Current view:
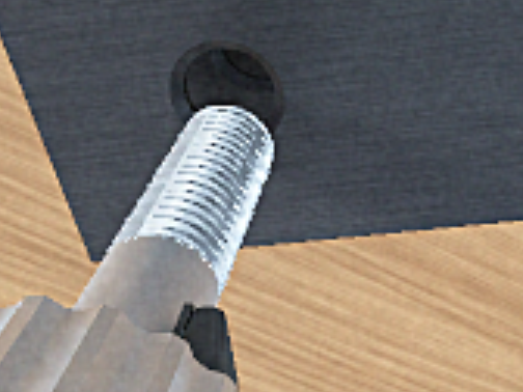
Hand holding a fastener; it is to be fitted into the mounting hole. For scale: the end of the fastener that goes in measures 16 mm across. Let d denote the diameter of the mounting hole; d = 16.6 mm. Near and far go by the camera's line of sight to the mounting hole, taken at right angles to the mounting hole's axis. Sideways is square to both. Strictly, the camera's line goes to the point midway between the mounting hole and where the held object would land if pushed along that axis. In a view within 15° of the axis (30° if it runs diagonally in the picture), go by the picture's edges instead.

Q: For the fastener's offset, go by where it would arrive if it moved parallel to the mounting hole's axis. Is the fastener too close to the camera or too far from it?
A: Too far
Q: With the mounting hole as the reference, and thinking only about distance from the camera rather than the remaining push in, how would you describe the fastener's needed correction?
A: Closer to the camera
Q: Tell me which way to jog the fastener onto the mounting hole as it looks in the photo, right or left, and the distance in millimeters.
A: Left, 4 millimeters
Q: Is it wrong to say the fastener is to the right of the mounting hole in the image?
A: No
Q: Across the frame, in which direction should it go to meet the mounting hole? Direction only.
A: left
